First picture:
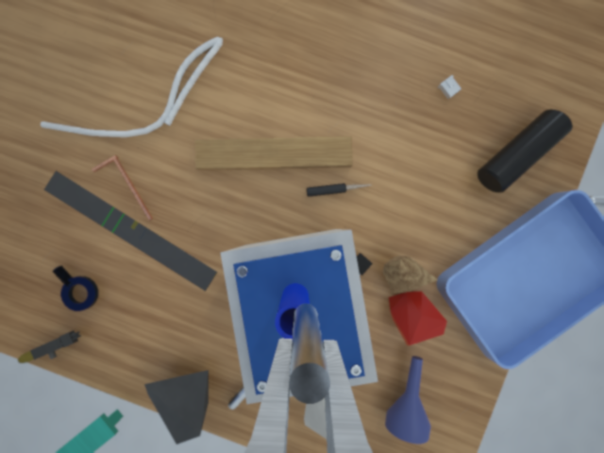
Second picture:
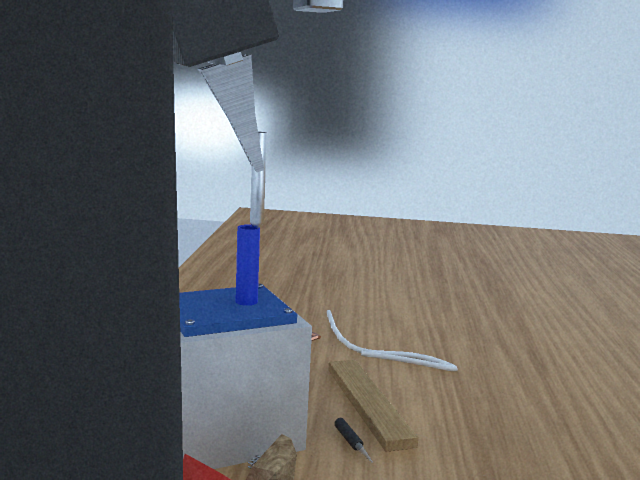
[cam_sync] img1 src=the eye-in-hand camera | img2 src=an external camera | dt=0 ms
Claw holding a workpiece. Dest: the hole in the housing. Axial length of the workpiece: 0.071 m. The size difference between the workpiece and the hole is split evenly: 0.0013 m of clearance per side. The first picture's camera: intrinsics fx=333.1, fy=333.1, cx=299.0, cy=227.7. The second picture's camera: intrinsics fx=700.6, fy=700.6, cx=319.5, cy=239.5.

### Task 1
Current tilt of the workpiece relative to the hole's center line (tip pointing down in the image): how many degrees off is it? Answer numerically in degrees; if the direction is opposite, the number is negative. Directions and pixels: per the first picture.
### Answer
0
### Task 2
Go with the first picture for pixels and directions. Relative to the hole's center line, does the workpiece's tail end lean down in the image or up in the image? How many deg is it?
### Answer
0°
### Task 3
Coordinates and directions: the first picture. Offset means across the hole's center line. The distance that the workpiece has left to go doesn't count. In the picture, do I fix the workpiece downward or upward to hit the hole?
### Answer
Fix it downward in the picture.
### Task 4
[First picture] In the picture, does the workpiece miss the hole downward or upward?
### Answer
It misses upward in the picture.
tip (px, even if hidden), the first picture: (305, 312)
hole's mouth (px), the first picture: (293, 322)
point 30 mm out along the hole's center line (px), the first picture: (291, 344)
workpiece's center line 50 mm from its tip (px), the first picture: (307, 352)
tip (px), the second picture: (256, 227)
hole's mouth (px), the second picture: (248, 227)
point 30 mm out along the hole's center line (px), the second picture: (249, 188)
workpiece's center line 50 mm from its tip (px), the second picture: (258, 161)
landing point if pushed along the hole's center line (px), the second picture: (256, 229)
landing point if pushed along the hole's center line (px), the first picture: (305, 311)
